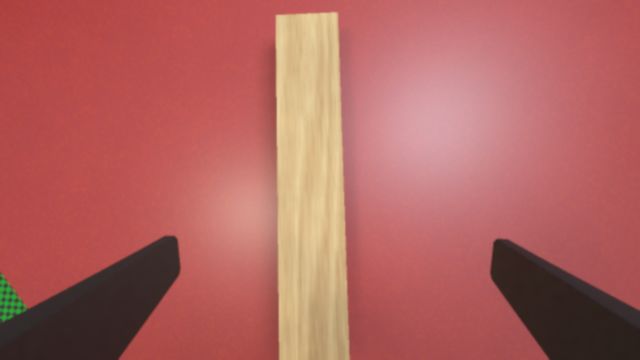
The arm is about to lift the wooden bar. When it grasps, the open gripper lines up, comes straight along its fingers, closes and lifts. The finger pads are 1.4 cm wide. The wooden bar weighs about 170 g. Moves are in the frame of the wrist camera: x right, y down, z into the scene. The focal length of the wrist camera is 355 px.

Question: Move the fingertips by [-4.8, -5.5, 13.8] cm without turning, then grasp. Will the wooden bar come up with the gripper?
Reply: No
